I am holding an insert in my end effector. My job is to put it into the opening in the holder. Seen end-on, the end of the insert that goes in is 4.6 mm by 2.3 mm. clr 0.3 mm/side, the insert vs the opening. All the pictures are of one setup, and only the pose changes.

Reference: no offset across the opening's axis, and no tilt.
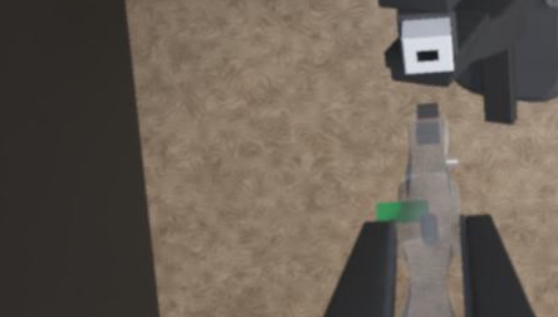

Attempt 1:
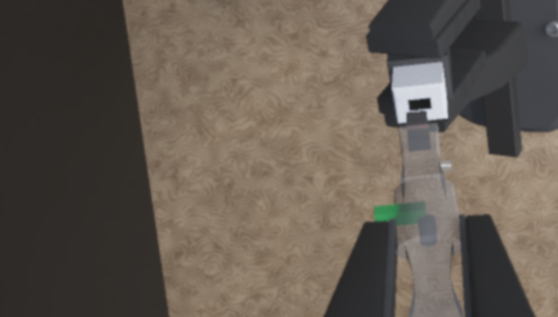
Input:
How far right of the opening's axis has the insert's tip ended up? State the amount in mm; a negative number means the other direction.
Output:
-1

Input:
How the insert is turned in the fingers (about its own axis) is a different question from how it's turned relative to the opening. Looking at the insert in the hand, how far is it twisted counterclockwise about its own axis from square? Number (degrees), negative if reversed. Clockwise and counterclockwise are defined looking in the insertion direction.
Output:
0

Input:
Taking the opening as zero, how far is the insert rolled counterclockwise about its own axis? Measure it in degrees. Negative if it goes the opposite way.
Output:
-2

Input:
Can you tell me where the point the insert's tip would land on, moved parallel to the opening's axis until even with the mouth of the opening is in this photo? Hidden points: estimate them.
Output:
(417, 88)

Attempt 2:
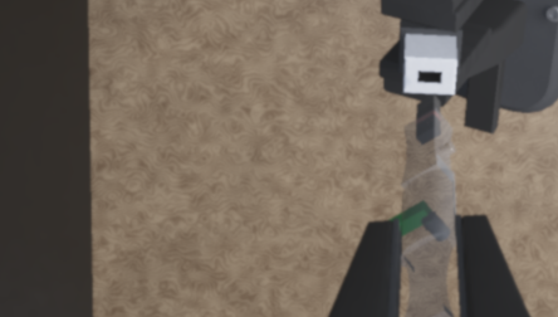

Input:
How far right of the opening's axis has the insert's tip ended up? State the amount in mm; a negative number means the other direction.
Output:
0

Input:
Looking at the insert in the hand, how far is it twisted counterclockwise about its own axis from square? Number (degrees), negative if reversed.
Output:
+31

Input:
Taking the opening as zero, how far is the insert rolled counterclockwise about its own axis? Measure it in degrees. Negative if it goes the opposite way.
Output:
+38

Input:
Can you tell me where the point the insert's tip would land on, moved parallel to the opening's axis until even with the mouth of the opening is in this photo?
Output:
(428, 77)

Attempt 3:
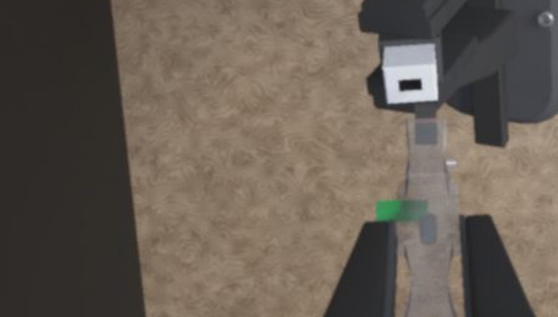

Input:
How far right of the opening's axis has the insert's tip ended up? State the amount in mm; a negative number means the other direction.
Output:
+3

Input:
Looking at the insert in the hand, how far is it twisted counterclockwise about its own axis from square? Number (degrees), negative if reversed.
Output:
-4

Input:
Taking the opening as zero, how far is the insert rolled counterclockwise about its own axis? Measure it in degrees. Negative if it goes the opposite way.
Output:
-4

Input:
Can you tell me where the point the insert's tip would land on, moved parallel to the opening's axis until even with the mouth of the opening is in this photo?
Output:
(425, 81)

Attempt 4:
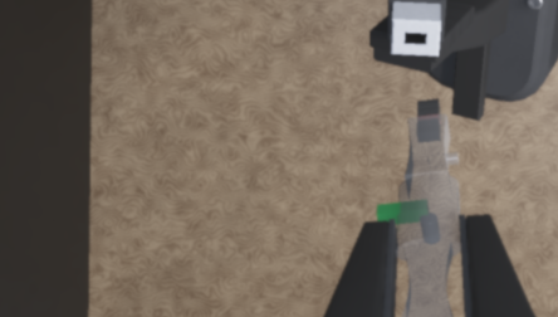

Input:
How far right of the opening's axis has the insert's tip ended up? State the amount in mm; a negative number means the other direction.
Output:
+3

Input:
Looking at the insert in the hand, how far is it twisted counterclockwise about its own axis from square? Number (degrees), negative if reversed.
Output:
+3

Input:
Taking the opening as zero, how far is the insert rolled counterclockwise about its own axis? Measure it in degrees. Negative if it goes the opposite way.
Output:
+11

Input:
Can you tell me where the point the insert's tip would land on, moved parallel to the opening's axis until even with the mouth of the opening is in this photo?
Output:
(428, 45)

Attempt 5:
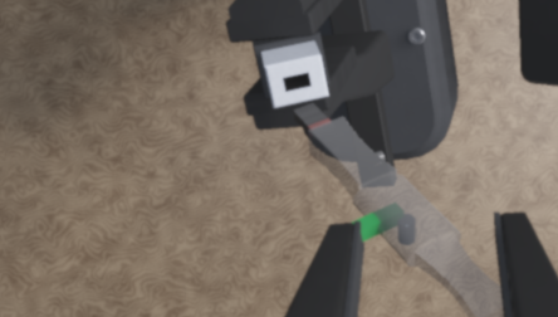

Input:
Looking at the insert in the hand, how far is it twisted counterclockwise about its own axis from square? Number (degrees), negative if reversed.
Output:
-7

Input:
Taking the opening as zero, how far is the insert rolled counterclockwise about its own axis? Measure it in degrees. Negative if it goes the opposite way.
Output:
-3

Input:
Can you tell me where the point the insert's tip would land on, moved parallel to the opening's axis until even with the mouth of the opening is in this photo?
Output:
(302, 107)
